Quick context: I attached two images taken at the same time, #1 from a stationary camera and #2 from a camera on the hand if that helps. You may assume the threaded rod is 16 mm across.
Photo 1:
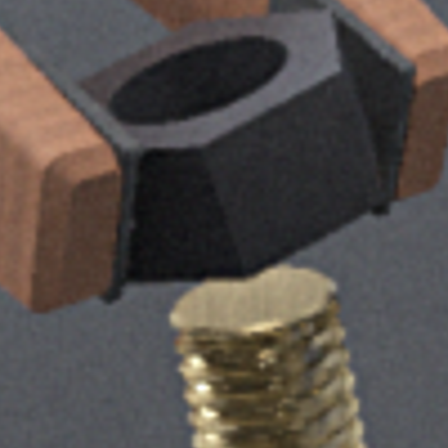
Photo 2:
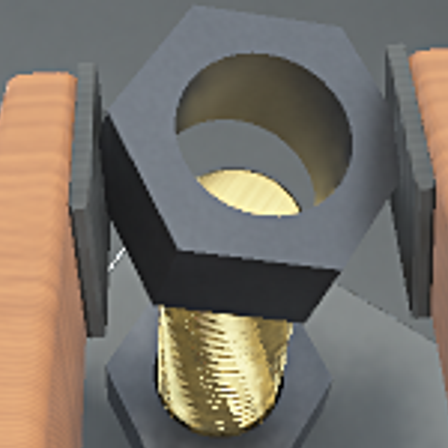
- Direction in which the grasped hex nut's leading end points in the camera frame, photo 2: [-0.20, 0.54, 0.82]
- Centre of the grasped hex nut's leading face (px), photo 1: (244,211)
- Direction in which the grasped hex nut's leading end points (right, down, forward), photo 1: [0.27, 0.84, 0.47]
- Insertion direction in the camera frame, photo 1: [0.14, 0.91, 0.38]

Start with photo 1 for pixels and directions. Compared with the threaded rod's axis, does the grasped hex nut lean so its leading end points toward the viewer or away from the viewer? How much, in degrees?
5.1° away
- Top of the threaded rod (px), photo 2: (235,232)

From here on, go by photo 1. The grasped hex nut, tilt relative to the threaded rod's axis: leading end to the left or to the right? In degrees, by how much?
8.1° right

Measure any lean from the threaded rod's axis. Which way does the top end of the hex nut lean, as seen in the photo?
Left
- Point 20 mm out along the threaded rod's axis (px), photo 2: (245,145)
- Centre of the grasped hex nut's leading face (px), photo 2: (233,194)
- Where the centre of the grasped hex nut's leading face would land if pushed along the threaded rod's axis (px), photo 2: (229,228)
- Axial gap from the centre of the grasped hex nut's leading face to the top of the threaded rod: 8.4 mm
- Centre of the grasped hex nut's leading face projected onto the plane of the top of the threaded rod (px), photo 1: (260,296)
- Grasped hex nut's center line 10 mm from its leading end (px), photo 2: (256,149)
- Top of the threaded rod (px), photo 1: (252,297)
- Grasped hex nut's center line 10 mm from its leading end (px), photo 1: (210,115)

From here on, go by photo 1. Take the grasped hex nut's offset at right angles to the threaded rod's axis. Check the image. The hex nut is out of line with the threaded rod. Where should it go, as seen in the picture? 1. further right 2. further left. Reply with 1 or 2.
2
